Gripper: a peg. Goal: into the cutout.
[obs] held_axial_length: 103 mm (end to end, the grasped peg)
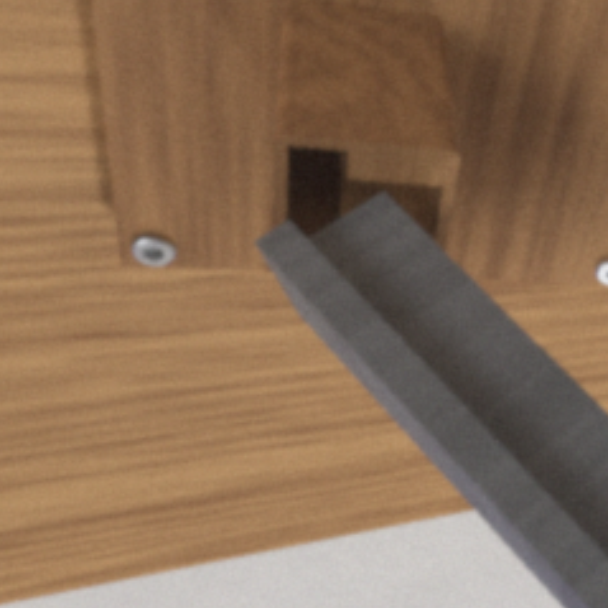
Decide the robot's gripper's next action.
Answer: Swing the peg's rear end 32° left, pivoting on its leading end. Roll it 21° clockwise, as seen from its rear end. Move the peg 3.8 mm right and 2.0 mm toward the camera. Then slide it straight in.
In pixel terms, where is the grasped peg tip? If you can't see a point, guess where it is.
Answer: (335, 243)
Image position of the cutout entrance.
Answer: (365, 208)
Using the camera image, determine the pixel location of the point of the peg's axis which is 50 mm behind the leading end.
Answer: (571, 488)
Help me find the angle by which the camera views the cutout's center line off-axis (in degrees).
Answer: 41°
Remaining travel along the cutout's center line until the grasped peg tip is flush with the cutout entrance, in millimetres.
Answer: 5.2 mm
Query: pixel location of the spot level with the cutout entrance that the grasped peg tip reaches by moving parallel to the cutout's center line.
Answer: (335, 218)
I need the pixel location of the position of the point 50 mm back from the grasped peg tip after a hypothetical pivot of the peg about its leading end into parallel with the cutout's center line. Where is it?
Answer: (332, 567)
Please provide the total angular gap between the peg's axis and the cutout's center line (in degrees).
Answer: 32°
